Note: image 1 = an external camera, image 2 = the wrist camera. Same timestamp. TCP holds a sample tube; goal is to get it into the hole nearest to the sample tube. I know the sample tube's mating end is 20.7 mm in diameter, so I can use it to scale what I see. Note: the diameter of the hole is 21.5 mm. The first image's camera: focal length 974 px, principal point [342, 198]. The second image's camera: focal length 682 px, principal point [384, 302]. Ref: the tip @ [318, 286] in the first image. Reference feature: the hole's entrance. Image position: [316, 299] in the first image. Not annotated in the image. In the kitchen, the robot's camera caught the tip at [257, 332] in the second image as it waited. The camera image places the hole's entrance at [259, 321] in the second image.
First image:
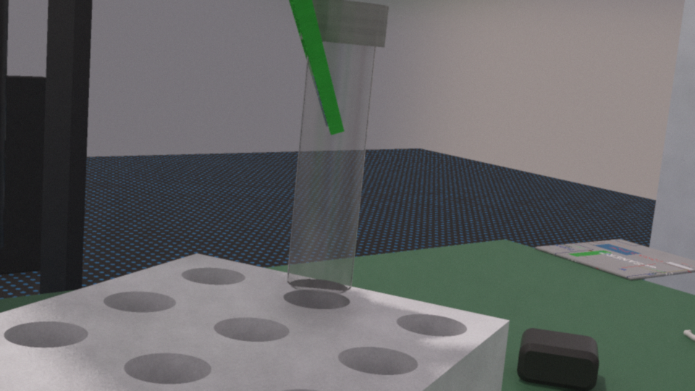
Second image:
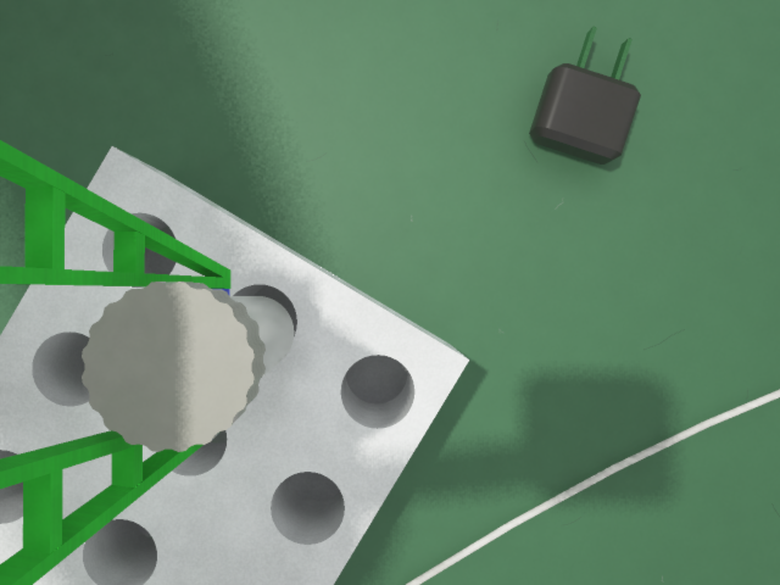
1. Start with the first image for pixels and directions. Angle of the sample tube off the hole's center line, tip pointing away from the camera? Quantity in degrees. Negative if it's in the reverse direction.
-1
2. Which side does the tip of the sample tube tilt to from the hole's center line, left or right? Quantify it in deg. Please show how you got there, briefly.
Tip at [318, 286]
50 mm back along its center line: [334, 130]
If it were straight, that would be at [331, 130]
The difference has a component of 2.2 px right
At about 3.23 px/mm, that's 2.2 / 3.23 = 0.7 mm
Its back end leans asin(0.7 / 50) = 1° that way, so its tip points left
=> Left, 1°
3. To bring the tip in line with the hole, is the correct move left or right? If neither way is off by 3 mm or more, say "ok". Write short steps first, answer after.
Tip at [318, 286], hole at [316, 299]
Gap along the axis ≈ 5.0 mm
Pushed straight in, it lands at [317, 301]
Its miss has a component of 1.2 px right
Scale that way ≈ 3.12 px/mm
Offset = 1.2 / 3.12 = 0.4 mm
=> ok
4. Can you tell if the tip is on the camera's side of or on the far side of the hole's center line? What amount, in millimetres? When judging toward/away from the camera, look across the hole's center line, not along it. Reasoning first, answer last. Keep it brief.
Tip at [318, 286], hole at [316, 299]
Gap along the axis ≈ 5.0 mm
Pushed straight in, it lands at [317, 301]
Its miss has a component of 2.4 px towards the camera
Scale that way ≈ 0.89 px/mm
Offset = 2.4 / 0.89 = 2.7 mm
=> Camera's side, 2.7 mm
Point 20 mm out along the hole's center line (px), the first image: [321, 238]
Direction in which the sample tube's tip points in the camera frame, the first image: [-0.10, 0.98, 0.16]
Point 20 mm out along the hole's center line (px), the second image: [247, 326]
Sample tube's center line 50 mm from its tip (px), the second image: [221, 346]
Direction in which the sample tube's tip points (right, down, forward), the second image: [-0.04, -0.01, 1.00]
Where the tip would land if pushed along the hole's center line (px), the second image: [260, 331]
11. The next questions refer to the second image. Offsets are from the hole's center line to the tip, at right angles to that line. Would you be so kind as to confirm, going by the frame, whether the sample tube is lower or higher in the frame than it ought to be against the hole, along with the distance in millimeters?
Lower, 2.8 mm
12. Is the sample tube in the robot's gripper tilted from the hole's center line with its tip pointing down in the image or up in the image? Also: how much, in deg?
Down, 1°
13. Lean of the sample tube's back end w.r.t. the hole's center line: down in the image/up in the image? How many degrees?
Up, 1°
